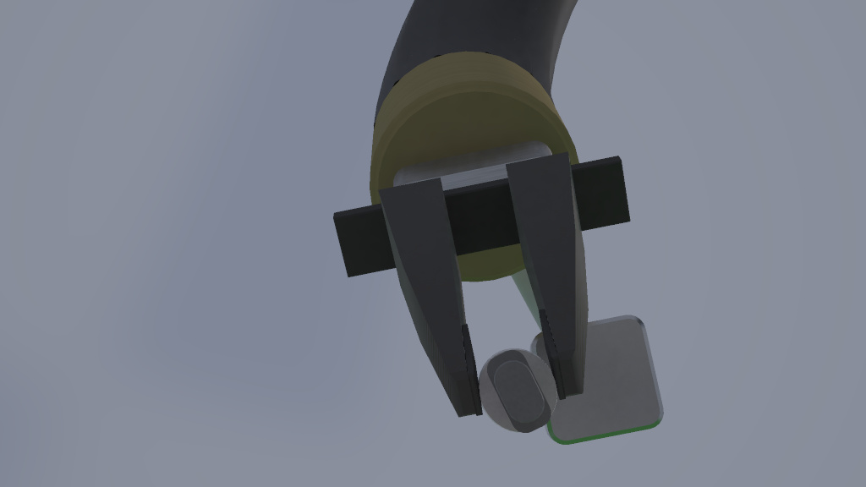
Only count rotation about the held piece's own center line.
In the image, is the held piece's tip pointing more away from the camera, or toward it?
Toward
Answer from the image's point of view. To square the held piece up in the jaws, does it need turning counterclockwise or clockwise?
Clockwise
